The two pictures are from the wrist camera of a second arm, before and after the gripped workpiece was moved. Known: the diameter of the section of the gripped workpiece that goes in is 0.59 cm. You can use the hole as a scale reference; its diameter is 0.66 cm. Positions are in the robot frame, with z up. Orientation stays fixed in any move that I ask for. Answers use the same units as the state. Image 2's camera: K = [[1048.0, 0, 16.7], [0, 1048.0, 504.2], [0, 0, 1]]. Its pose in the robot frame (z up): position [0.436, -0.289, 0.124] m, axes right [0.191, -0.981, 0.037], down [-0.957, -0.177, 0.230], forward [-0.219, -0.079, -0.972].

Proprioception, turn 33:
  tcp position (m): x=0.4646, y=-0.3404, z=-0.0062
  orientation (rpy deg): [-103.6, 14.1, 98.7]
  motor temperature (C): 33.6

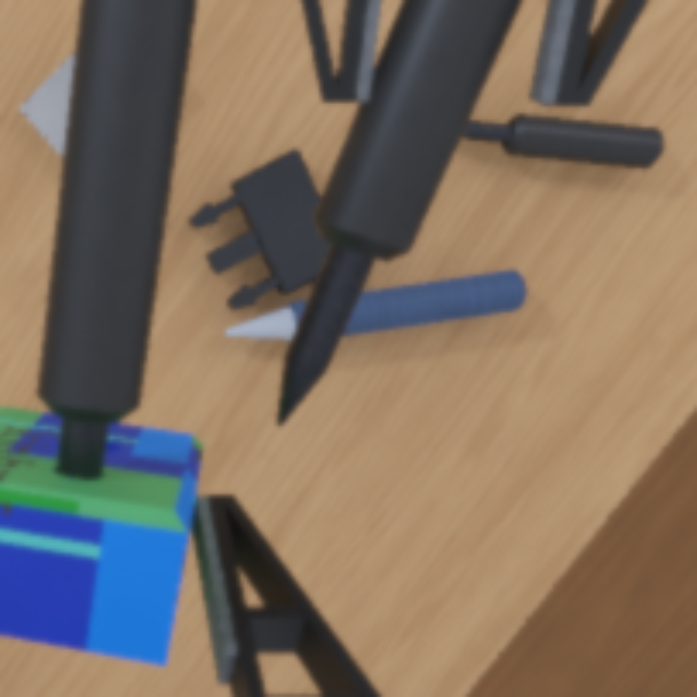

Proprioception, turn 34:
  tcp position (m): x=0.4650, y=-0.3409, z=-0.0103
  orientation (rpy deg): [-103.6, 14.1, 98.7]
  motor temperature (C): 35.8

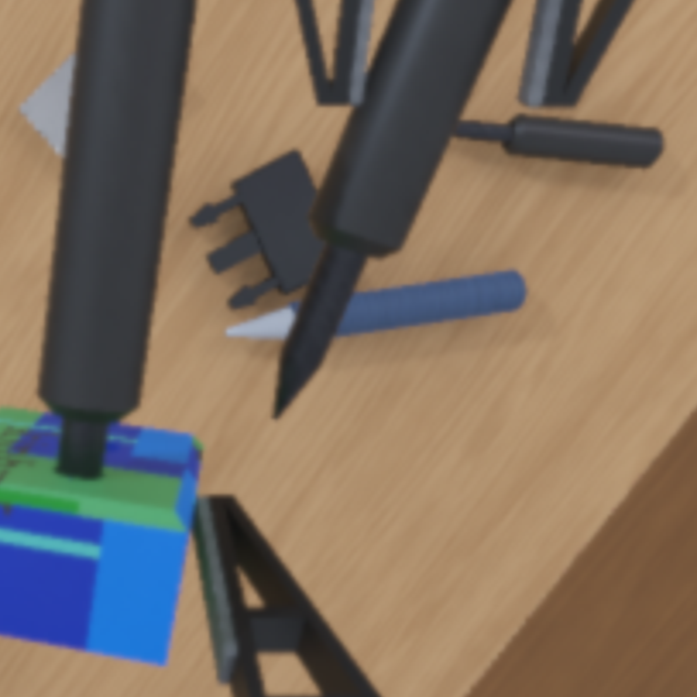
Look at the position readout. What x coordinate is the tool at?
0.4650 m
